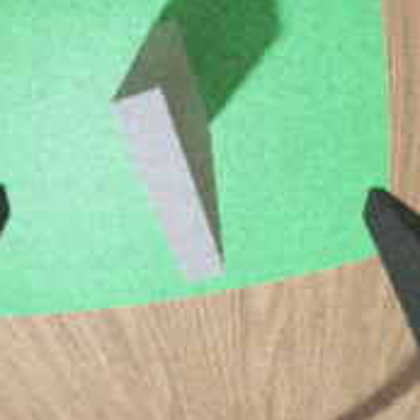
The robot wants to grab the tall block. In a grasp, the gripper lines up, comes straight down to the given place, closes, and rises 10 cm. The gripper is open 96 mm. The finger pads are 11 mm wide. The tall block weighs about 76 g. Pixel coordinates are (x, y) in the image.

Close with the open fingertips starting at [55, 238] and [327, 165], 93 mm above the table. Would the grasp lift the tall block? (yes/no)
yes
